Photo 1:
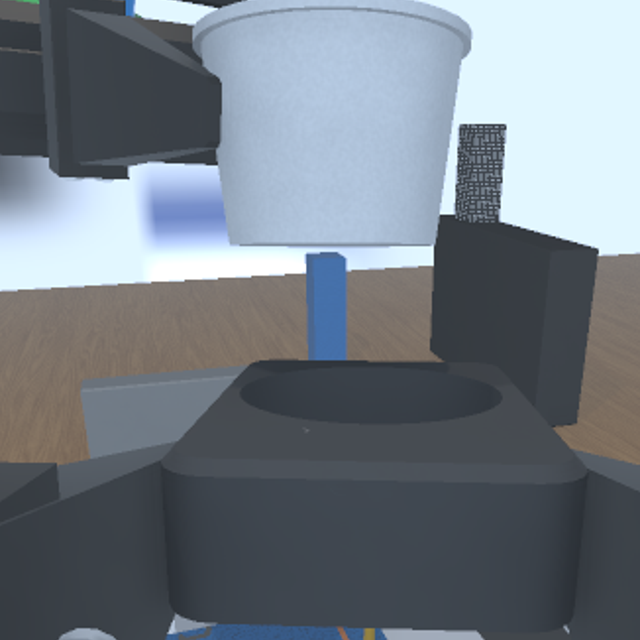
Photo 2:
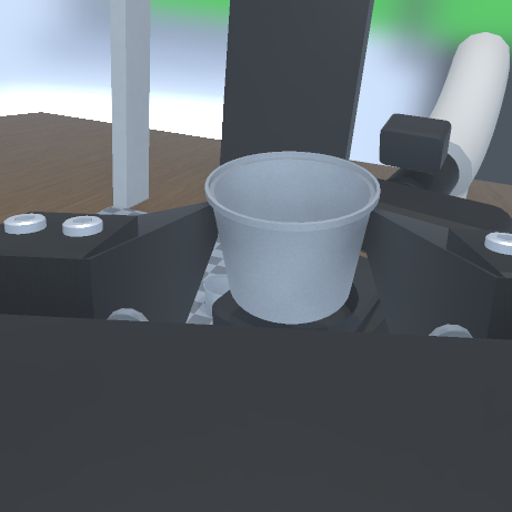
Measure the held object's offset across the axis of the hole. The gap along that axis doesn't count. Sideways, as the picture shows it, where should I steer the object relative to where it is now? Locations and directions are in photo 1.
Further right
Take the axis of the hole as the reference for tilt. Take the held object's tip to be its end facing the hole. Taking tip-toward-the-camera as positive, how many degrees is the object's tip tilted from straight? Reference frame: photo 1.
2 degrees
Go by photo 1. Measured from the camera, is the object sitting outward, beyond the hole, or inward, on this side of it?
Outward
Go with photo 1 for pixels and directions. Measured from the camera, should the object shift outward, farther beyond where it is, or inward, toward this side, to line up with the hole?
Inward
